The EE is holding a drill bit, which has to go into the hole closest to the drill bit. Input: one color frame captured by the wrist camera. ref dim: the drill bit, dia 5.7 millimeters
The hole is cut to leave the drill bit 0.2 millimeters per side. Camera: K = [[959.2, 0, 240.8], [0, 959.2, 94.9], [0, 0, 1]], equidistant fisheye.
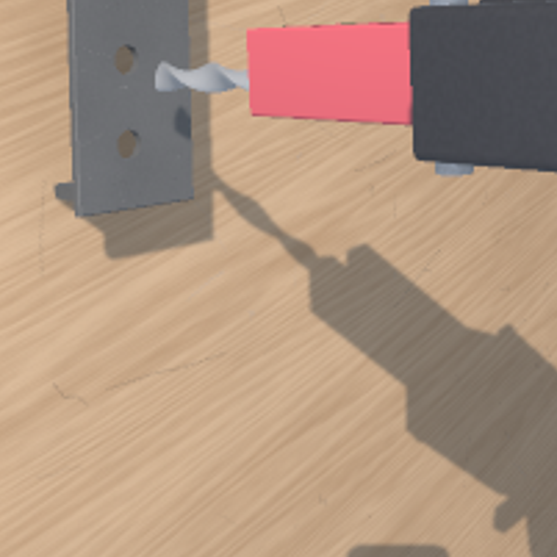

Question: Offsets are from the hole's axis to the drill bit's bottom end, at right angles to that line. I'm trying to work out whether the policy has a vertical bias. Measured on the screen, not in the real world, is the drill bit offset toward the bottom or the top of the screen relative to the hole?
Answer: Bottom
